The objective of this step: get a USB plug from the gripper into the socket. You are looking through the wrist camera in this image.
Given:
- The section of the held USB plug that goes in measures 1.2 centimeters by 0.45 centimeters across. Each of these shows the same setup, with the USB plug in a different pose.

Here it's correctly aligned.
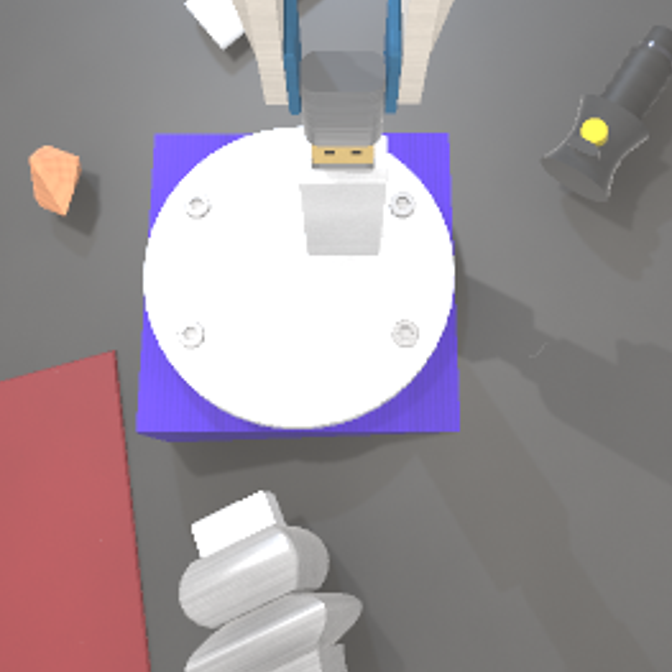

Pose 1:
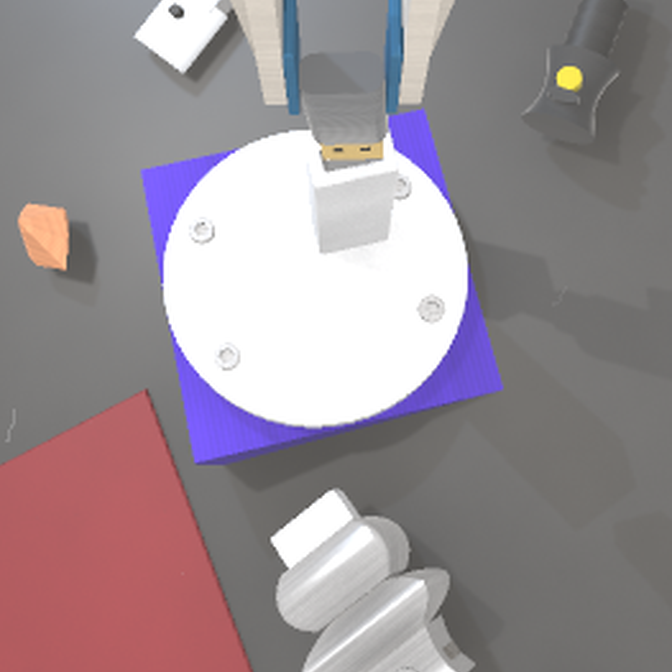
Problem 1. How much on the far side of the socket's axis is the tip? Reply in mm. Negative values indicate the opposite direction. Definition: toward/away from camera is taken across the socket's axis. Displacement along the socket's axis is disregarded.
-1.4
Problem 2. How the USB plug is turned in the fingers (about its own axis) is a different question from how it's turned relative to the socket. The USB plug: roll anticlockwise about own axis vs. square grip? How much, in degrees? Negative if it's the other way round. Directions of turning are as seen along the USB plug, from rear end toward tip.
0
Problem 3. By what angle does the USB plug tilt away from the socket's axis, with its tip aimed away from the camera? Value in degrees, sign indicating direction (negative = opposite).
1
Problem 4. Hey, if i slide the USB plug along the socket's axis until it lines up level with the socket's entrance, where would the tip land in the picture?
[353, 161]

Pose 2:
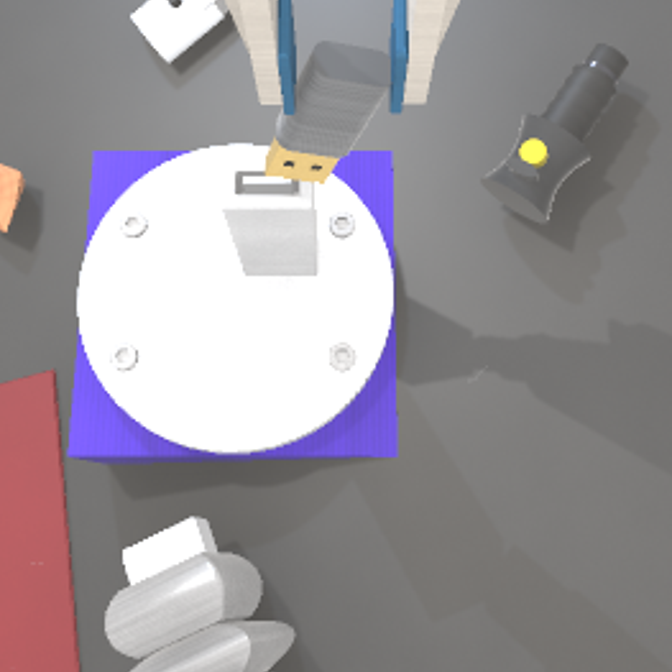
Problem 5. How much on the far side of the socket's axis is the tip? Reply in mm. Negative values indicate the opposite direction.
0.8
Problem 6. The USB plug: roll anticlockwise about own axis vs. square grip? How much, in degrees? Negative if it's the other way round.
2
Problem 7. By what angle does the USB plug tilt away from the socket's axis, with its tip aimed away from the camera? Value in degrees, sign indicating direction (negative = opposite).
-7
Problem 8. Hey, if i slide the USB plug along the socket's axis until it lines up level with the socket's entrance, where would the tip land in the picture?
[295, 174]

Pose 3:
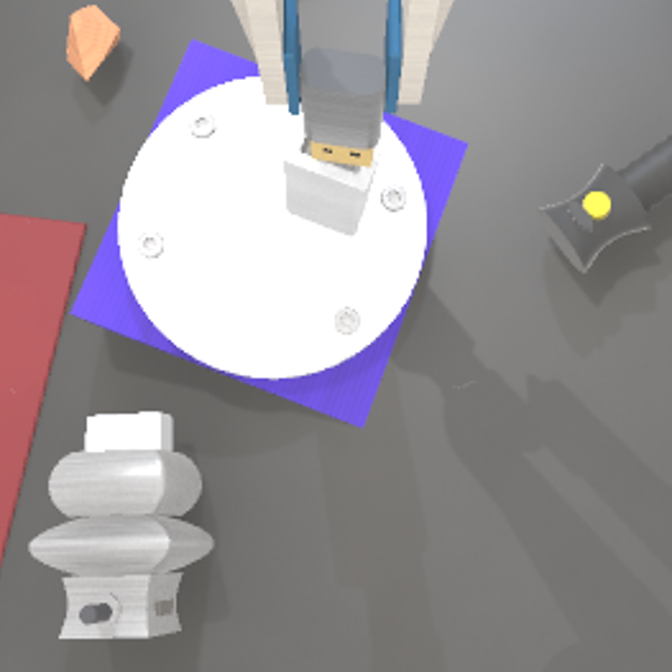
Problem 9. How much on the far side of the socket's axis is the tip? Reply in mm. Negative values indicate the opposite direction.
-0.4
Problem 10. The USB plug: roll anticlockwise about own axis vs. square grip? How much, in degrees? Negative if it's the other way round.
-9
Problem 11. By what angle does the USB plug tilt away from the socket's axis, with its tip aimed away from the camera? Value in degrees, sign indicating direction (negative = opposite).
-7
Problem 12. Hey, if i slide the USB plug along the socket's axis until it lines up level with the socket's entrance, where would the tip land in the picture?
[342, 154]

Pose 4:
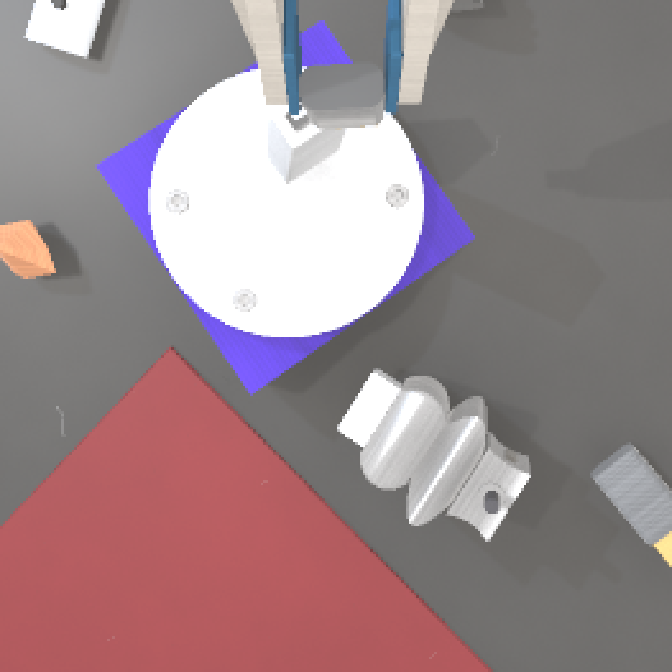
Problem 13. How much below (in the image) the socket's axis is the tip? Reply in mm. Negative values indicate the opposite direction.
8.8
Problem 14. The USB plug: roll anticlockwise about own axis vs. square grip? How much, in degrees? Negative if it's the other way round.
3
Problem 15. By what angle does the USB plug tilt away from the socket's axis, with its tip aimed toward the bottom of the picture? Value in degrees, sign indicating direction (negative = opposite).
-5
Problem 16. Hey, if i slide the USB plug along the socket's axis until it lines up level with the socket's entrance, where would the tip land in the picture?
[336, 147]
